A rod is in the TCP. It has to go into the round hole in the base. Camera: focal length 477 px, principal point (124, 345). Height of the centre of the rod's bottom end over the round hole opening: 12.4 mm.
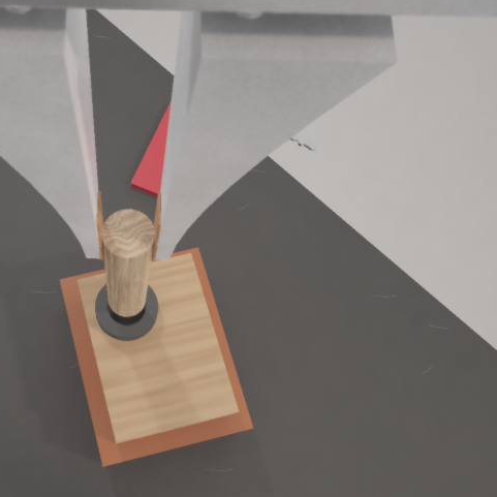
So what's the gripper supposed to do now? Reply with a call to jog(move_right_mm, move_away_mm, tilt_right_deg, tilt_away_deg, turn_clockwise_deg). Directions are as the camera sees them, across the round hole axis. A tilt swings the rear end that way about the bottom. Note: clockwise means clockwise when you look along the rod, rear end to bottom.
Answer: jog(0.0, -0.3, 0, 0, 0)
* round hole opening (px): (126, 306)
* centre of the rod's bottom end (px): (126, 298)
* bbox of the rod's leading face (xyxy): [108, 281, 145, 316]
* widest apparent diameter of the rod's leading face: 37 px
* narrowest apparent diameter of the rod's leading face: 35 px
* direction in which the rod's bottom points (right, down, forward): [0.00, 0.22, 0.97]
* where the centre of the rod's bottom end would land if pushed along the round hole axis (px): (126, 306)
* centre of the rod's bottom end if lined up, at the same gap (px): (126, 299)
